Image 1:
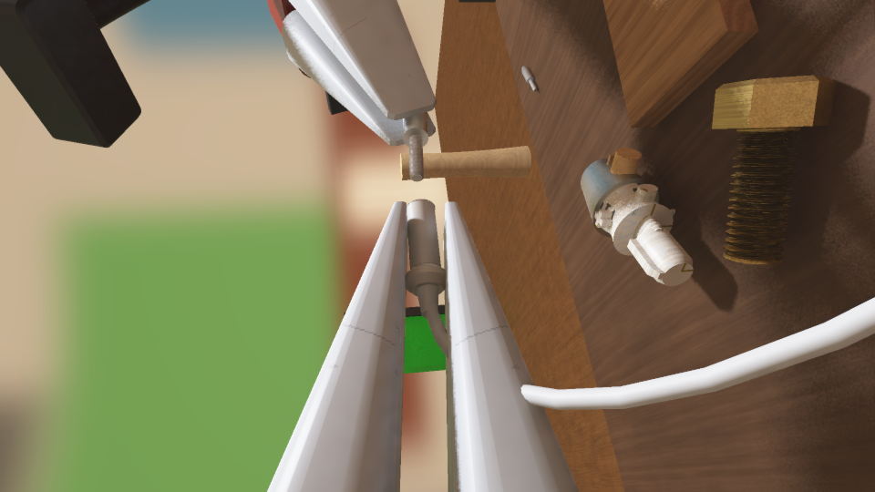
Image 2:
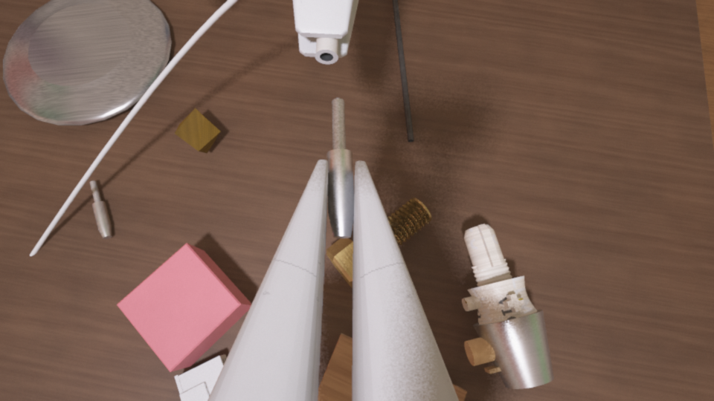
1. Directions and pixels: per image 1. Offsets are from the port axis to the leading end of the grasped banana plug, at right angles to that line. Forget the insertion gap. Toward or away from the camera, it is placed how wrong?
Too far away from the camera
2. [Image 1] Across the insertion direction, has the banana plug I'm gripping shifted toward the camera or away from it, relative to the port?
It has shifted away from the camera.
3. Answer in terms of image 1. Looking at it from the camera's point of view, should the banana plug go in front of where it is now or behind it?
front
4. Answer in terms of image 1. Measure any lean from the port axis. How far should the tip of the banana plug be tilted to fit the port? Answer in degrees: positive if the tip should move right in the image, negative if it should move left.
+2.0°
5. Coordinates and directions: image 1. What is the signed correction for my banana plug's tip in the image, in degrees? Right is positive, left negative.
2.0°
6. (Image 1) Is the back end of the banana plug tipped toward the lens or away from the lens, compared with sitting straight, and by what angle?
Away from the lens, 4.0°
